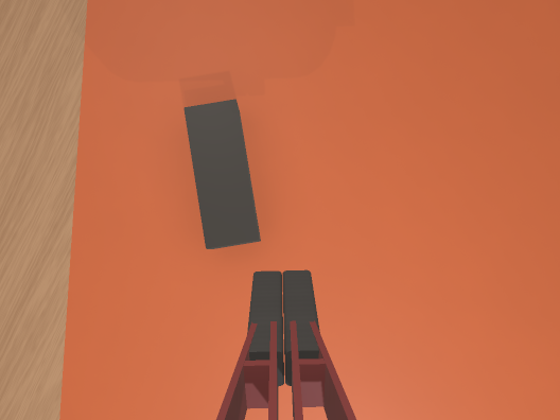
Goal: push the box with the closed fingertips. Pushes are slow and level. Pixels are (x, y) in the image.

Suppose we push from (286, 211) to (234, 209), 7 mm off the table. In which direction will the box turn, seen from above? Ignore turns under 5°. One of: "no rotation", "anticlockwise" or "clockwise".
clockwise

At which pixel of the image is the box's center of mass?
(223, 176)
